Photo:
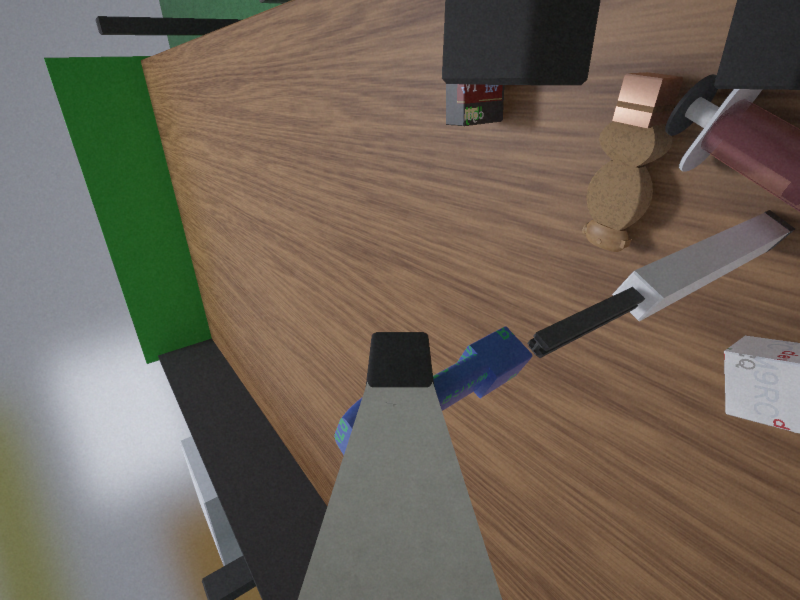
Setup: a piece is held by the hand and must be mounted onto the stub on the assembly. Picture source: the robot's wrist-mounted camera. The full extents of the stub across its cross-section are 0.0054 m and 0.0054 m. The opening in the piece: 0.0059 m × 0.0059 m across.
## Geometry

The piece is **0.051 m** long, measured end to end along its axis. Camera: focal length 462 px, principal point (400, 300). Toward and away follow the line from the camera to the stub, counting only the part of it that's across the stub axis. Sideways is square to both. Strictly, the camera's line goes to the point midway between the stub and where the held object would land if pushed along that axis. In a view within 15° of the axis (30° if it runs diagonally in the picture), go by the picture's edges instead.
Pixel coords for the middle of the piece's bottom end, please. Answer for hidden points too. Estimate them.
(510, 351)

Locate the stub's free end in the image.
(535, 346)

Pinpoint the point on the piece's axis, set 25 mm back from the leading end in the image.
(442, 390)

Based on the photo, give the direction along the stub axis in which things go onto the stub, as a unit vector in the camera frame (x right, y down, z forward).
[0.82, -0.28, 0.50]

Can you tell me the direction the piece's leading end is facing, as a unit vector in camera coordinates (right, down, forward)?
[0.77, -0.31, 0.56]

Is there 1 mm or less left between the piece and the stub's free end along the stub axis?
no

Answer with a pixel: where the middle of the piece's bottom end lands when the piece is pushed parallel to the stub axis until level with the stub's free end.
(533, 340)

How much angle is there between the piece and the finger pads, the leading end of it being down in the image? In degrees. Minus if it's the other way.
-3

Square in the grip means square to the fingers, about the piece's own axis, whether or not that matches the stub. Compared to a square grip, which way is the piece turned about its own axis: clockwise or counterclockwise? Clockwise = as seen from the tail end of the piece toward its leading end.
clockwise

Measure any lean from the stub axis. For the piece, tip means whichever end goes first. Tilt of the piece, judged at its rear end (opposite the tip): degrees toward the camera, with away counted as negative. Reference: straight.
3°

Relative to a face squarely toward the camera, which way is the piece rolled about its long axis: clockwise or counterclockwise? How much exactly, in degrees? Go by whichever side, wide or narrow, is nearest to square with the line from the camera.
counterclockwise, 15 degrees

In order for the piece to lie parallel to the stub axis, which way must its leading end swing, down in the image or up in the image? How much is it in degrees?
down, 3 degrees

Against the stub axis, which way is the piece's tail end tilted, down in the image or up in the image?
down
